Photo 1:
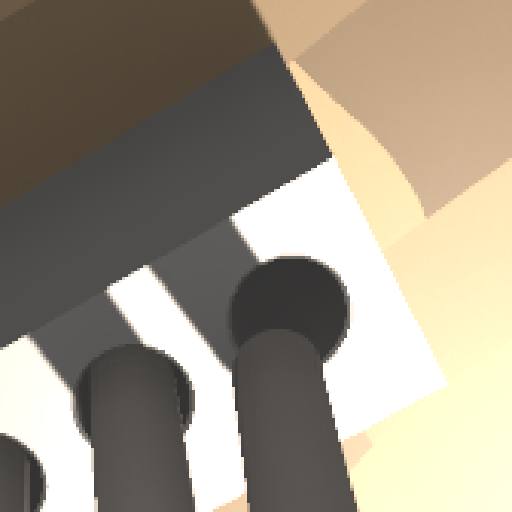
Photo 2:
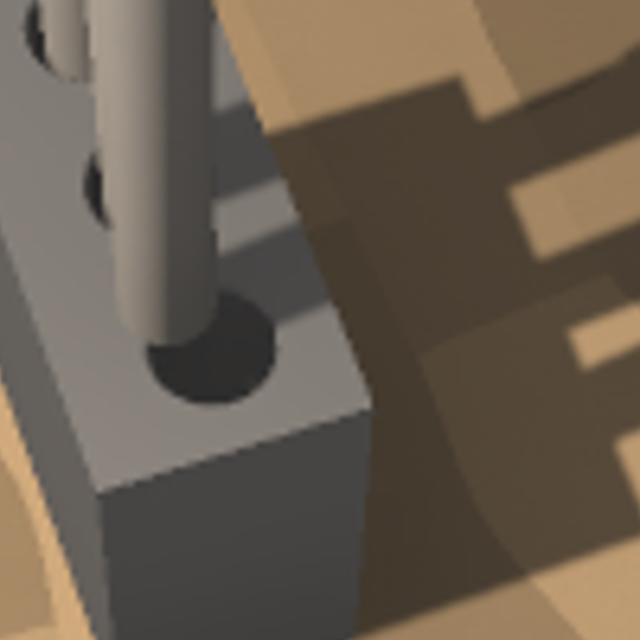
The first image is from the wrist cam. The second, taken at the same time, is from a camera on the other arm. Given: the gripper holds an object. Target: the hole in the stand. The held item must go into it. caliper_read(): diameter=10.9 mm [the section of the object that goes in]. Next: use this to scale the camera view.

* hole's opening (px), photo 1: (288, 317)
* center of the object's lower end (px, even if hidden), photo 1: (275, 369)
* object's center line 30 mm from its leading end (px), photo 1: (296, 477)
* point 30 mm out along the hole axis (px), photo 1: (322, 416)
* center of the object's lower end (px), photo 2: (166, 307)
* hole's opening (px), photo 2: (212, 344)
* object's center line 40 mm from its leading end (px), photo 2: (157, 62)
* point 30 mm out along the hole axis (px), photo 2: (208, 183)
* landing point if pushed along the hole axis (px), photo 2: (167, 323)
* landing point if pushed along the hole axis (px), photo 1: (272, 360)
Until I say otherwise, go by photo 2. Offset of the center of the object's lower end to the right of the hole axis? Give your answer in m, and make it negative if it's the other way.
-0.0048
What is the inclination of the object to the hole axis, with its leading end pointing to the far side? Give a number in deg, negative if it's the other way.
-2
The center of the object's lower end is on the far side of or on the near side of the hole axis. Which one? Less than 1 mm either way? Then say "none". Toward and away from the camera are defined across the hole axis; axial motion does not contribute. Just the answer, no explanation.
far side
